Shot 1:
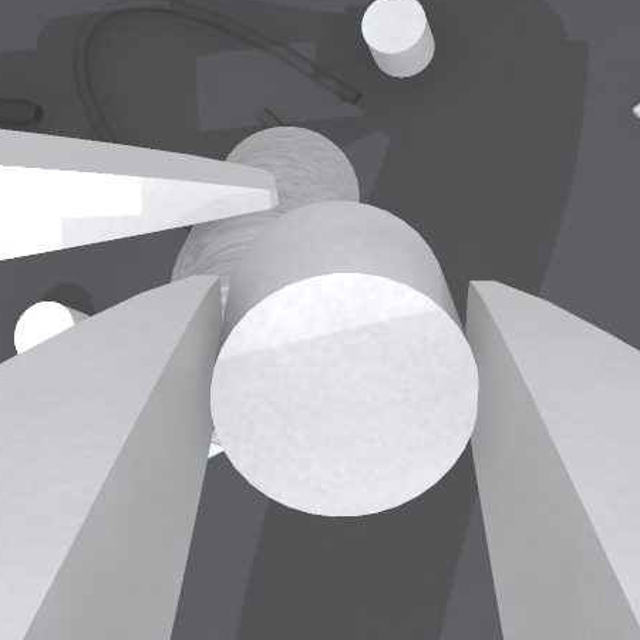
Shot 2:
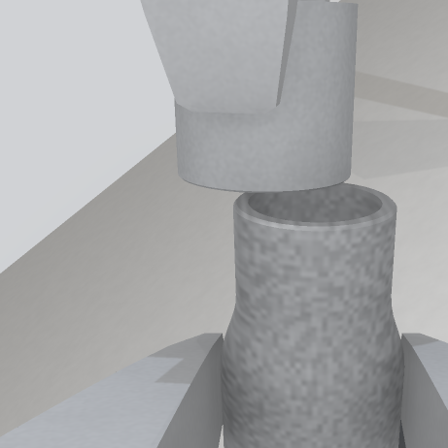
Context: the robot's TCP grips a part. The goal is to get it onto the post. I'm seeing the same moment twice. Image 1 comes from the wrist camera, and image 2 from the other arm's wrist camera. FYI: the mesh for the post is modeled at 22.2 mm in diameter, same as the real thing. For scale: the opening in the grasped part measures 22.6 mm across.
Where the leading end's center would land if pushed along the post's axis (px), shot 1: (337, 302)
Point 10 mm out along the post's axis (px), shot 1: (240, 410)
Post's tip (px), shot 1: (249, 371)
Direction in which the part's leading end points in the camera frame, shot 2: [-0.02, 0.93, 0.36]
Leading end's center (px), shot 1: (337, 305)
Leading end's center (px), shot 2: (264, 173)
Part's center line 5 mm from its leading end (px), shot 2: (264, 140)
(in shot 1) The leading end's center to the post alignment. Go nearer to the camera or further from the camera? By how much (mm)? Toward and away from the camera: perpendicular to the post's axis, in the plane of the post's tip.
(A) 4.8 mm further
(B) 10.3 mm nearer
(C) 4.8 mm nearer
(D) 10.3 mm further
D
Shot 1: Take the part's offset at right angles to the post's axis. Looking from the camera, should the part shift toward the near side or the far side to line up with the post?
Far side
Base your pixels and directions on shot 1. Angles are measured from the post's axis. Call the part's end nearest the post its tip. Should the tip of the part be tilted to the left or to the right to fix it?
The tip should be tilted to the right.
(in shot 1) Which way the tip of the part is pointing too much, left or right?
It points too much to the left.
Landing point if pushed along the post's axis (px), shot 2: (265, 178)
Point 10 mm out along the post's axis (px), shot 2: (316, 127)
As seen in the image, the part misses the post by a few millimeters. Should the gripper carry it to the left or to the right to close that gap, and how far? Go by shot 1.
To the left, 9.3 mm
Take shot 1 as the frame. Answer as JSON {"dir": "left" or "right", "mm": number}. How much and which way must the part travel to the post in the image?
{"dir": "left", "mm": 9.3}
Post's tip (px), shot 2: (315, 201)
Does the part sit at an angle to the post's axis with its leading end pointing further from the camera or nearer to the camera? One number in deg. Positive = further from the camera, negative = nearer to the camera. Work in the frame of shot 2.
-2.7
